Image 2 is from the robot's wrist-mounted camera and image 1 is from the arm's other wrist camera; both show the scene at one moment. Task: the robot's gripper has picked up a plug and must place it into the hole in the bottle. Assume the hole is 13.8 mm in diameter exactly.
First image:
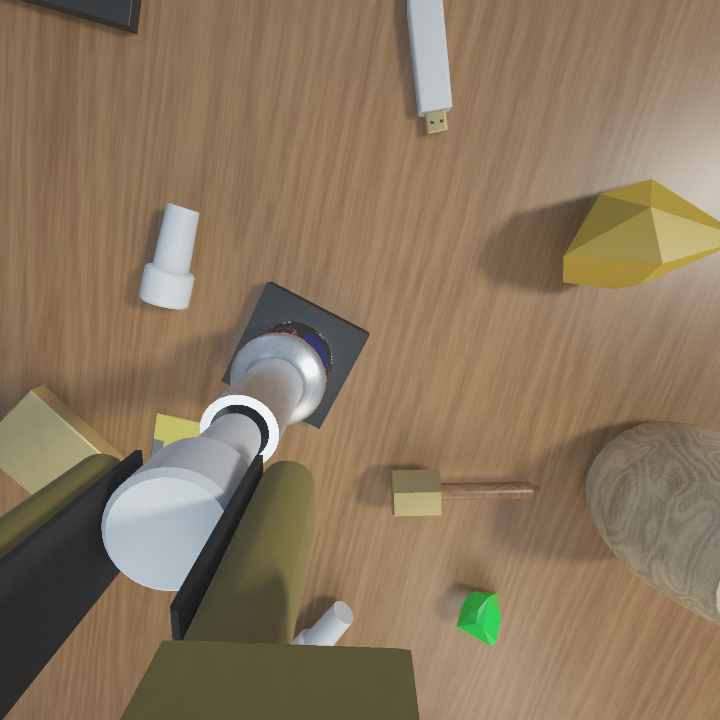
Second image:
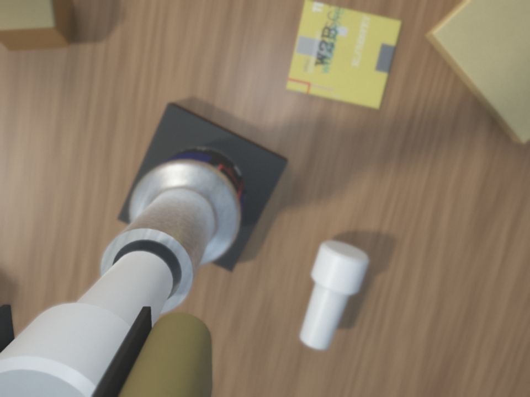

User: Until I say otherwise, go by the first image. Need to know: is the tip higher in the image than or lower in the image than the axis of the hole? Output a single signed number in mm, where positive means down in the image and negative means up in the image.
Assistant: 0.0
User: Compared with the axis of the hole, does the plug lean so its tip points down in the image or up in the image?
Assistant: down
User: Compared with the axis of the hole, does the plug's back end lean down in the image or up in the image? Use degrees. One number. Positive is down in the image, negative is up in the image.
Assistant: -4
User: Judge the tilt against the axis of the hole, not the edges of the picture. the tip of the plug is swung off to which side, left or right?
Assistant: left
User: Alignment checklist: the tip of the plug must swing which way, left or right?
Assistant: right
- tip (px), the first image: (234, 438)
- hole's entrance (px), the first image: (239, 432)
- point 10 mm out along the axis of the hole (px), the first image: (225, 451)
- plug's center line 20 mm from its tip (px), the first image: (208, 477)
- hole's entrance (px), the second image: (146, 272)
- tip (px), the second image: (143, 279)
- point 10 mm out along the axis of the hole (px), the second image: (132, 293)
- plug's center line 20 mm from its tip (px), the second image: (100, 339)
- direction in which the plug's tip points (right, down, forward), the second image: [0.08, -0.30, 0.95]
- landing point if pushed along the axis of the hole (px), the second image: (147, 272)
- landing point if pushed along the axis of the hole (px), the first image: (239, 432)
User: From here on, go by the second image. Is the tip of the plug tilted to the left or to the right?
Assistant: The tip is tilted to the right.
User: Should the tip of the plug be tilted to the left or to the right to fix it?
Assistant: The tip should be tilted to the left.
